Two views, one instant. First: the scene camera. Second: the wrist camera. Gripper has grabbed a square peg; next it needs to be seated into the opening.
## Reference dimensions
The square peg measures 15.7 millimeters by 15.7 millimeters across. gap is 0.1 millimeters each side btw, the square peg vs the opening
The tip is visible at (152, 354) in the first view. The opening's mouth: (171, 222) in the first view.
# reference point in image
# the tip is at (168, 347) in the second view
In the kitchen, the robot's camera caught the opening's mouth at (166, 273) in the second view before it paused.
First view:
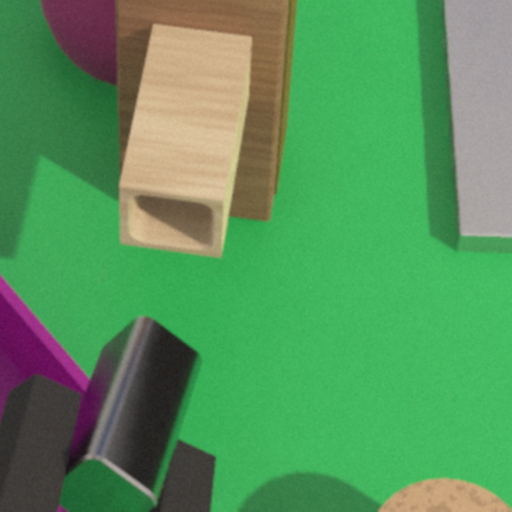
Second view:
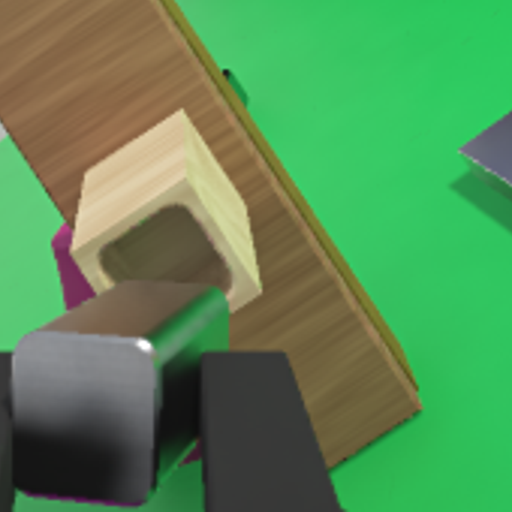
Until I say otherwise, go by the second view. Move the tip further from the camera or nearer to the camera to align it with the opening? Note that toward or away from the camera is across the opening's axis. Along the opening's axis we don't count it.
further
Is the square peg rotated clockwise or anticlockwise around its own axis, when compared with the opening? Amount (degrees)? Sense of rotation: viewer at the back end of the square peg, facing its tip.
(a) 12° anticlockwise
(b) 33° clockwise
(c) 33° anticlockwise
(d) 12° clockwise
b
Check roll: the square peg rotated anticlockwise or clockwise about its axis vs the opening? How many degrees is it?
clockwise, 33°
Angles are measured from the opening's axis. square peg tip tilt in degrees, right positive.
13
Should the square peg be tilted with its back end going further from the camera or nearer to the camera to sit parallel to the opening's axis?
further
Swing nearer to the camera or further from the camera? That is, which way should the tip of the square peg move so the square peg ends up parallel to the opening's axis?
nearer
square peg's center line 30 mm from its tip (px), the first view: (112, 468)
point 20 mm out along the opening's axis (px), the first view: (154, 309)
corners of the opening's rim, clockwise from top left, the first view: (130, 195), (211, 206), (210, 250), (131, 239)
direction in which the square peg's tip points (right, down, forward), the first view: [0.24, -0.53, 0.81]
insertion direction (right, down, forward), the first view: [0.17, -0.77, 0.62]
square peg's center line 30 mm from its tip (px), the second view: (102, 401)
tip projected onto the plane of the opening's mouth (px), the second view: (167, 260)
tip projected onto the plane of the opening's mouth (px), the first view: (177, 219)
